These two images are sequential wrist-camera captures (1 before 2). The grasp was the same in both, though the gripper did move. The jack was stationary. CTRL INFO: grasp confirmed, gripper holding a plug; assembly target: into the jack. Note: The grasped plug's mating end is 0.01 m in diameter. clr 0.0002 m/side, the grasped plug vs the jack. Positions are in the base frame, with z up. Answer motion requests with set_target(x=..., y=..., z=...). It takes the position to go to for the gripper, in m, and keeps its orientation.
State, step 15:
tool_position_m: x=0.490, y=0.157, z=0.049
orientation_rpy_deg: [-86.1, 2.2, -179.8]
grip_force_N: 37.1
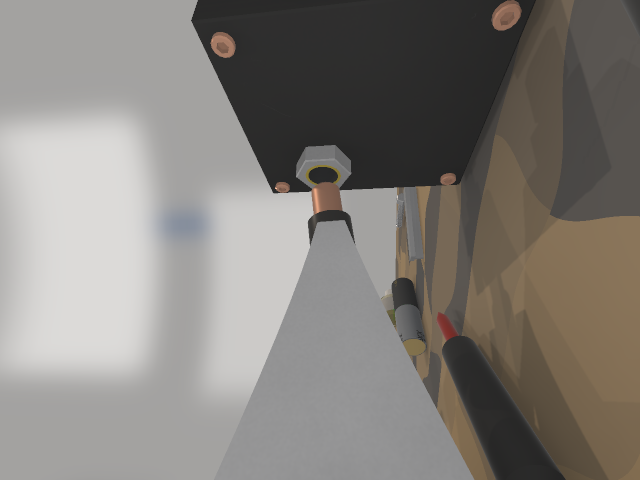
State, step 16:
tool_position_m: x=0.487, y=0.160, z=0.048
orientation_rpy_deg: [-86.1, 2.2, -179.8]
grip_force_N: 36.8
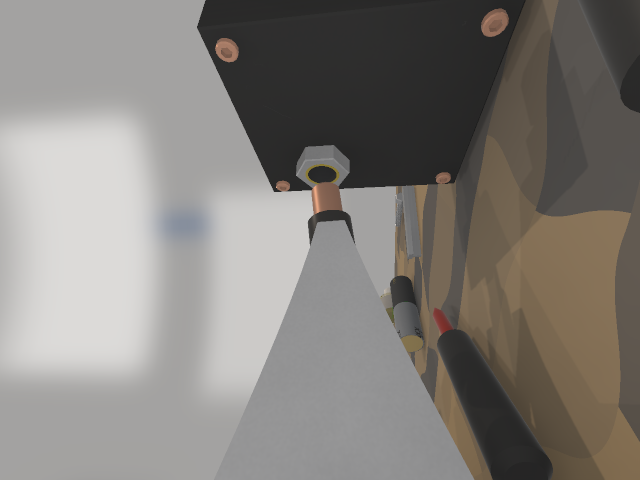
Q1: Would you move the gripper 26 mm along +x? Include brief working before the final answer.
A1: Now at x=0.487, y=0.160, z=0.048
Move by x=0.026, y=0.000, z=0.000
x: 0.487 + 0.026 = 0.513
y: 0.160 + 0.000 = 0.160
z: 0.048 + 0.000 = 0.048
So: set_target(x=0.513, y=0.160, z=0.048)
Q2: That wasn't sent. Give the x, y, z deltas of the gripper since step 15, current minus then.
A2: x=-0.003, y=0.003, z=-0.001
